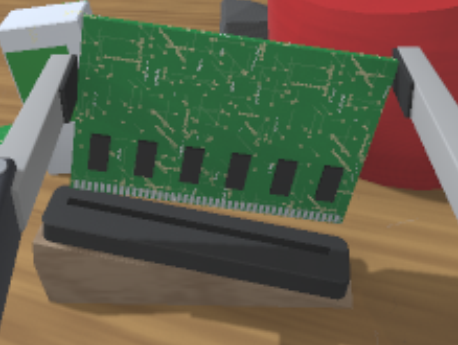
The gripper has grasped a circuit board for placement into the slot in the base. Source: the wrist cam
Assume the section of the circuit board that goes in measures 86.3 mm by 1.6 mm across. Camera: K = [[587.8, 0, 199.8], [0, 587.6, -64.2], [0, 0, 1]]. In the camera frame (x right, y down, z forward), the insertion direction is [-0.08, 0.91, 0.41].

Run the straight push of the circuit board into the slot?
No. Swing the circuit board's tail end 4.2 degrees to the left, pivoting on its leading end. Turn it 7.5 degrees clockwise, as seen from its tail end. Move the circuit board 0.0028 m to the left and 0.0022 m away from the viewer. Then guide it straight in.
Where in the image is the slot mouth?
(195, 225)
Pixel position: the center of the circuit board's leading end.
(206, 204)
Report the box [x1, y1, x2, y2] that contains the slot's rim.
[68, 198, 327, 254]
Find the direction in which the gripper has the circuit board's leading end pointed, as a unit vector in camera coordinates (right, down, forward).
[-0.15, 0.90, 0.42]
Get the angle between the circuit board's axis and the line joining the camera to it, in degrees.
41.4 degrees
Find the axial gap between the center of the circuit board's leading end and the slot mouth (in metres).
0.0125 m
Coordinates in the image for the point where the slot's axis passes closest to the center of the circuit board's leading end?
(198, 197)
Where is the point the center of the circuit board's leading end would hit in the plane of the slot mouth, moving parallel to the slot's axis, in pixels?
(203, 232)
